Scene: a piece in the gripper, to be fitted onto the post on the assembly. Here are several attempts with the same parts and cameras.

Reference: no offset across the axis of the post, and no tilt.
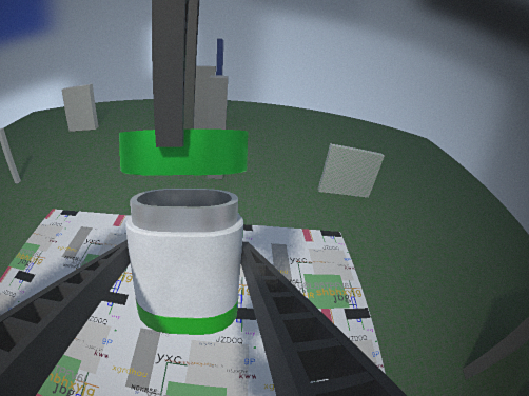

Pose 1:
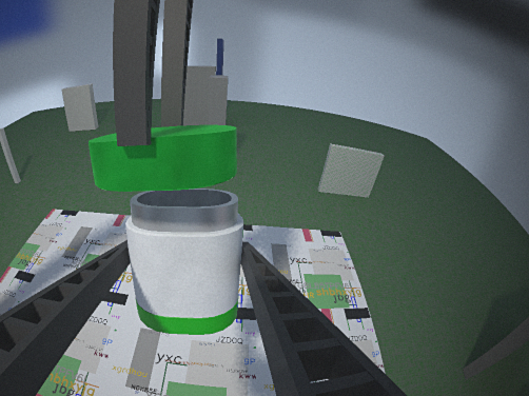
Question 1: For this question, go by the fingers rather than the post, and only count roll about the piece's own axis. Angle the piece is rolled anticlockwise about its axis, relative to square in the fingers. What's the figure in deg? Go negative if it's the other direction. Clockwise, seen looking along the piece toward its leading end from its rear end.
-0.3

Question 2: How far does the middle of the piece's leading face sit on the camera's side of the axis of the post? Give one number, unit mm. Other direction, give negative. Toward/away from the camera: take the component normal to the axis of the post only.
11

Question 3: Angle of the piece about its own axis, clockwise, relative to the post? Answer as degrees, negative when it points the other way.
4.1

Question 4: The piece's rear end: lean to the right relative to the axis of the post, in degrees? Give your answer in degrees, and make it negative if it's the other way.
-3.6

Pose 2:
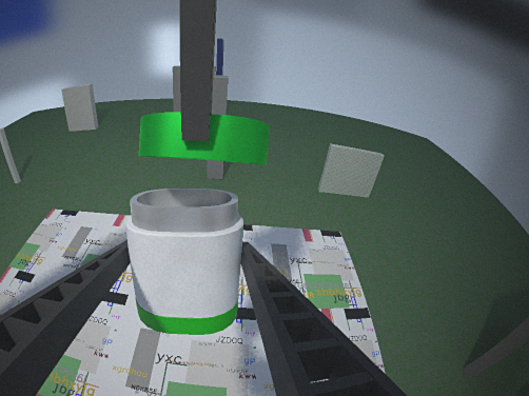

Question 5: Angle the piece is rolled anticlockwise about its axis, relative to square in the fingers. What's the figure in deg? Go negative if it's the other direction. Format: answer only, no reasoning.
-0.4

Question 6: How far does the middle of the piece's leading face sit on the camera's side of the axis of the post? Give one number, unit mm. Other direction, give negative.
1

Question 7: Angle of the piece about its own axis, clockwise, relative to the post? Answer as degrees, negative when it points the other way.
0.5

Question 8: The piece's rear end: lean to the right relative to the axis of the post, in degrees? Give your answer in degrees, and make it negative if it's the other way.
3.9

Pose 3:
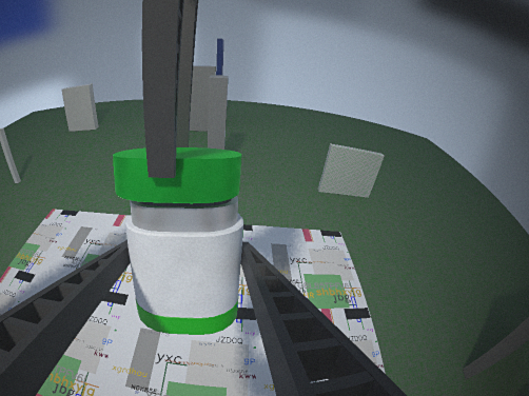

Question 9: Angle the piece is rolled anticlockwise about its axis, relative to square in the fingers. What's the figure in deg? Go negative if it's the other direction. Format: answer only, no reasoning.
0.0

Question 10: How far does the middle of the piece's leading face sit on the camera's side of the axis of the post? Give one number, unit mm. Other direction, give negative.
0

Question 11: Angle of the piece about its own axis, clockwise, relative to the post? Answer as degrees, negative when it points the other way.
0.0

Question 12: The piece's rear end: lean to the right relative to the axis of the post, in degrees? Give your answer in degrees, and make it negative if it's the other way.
0.9

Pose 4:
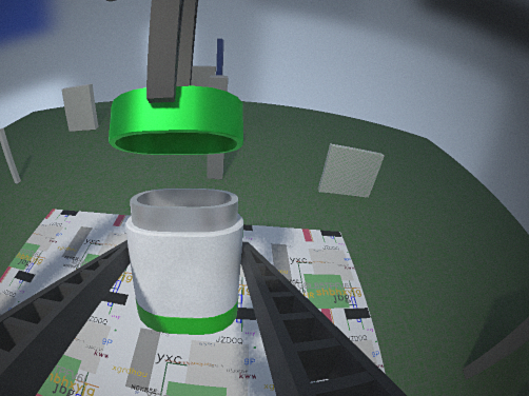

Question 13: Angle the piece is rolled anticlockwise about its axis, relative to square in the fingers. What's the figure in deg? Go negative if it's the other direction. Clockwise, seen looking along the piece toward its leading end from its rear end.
1.8

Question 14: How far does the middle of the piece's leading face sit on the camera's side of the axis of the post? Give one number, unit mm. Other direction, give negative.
5

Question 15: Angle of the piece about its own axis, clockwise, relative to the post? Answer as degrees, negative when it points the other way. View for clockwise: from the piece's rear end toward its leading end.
-1.8

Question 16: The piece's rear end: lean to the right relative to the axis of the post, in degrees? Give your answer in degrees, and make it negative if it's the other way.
1.7

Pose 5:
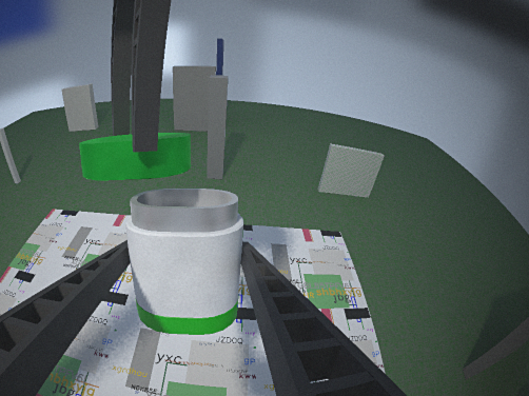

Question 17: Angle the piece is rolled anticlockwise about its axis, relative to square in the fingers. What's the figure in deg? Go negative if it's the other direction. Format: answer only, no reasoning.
-30.4

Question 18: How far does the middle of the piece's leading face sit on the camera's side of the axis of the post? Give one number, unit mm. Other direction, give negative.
-14

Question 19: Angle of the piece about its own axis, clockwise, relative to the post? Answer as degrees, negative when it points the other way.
0.2

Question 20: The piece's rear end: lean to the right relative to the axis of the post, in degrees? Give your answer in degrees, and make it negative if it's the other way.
-1.4
